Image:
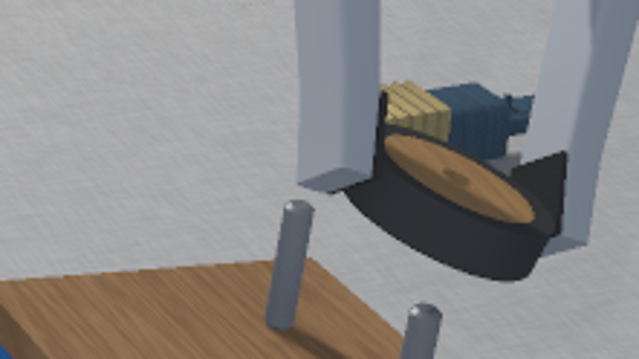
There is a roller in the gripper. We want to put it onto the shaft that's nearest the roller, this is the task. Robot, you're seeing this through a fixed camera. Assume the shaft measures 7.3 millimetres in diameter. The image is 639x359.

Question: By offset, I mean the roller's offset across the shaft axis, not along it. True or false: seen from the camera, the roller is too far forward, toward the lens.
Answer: False
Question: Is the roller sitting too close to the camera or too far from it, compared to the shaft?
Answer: Too far
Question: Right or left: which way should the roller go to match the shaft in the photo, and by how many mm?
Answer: Right, 2 mm
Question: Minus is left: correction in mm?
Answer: 2 mm
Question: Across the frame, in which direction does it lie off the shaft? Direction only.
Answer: left
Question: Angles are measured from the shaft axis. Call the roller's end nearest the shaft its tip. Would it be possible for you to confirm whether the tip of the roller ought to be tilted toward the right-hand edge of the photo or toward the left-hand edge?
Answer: It ought to be tilted toward the right-hand edge.
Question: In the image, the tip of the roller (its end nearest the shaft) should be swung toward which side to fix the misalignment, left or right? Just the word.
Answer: right
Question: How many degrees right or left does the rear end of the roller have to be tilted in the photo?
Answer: 16° left.
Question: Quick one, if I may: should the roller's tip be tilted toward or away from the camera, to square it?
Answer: Away
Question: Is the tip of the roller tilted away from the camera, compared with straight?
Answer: No
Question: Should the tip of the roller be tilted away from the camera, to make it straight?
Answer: Yes
